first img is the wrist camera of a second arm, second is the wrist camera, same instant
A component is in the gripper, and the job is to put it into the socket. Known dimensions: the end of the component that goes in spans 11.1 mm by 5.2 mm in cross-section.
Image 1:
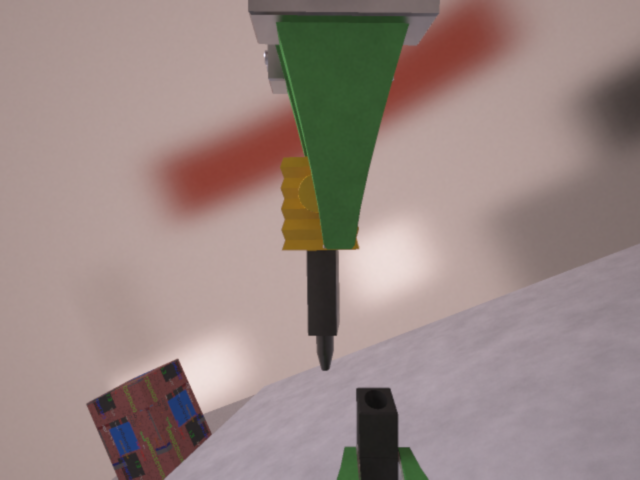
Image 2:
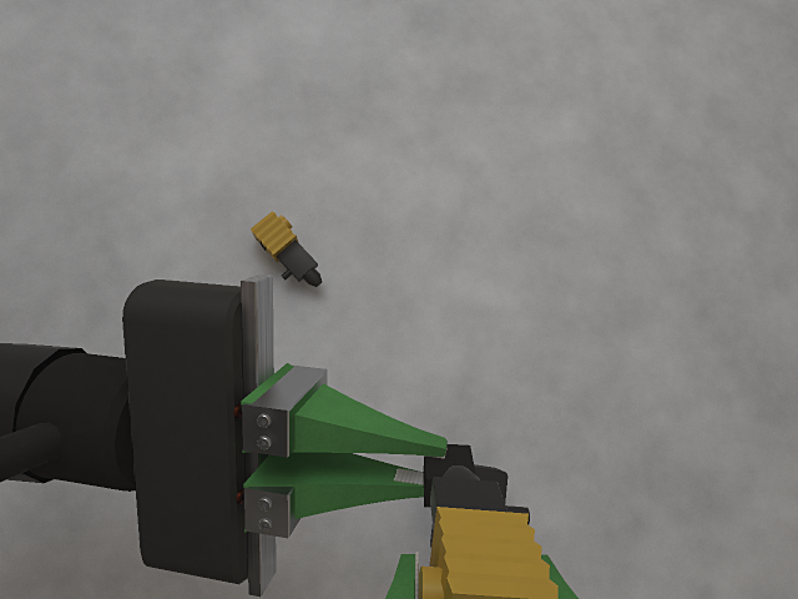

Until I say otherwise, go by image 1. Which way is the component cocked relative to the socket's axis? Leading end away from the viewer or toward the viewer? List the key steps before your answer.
Leading end at [325, 368]
30 mm back along its center line: [323, 266]
If it were straight, that would be at [323, 267]
The difference has a component of 0.9 px away from the viewer
At about 0.52 px/mm, that's 0.9 / 0.52 = 1.7 mm
Its back end leans asin(1.7 / 30) = 3° that way, so its leading end points toward the viewer
=> toward
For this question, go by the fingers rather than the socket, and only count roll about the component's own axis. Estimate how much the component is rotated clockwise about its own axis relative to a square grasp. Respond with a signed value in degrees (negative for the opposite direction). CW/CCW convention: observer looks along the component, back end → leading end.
7
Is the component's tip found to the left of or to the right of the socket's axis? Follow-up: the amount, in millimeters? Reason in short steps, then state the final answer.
Leading end at [325, 368], socket at [375, 399]
Gap along the axis ≈ 9.1 mm
Pushed straight in, it lands at [326, 397]
Its miss has a component of 49.7 px to the left
Scale that way ≈ 3.39 px/mm
Offset = 49.7 / 3.39 = 14.7 mm
=> left, 14.7 mm
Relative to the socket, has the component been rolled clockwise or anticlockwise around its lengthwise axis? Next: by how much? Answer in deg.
clockwise, 3°
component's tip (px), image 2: [458, 469]
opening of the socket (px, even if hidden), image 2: [450, 494]
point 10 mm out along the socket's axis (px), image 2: [452, 513]
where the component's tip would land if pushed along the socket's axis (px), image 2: [456, 454]
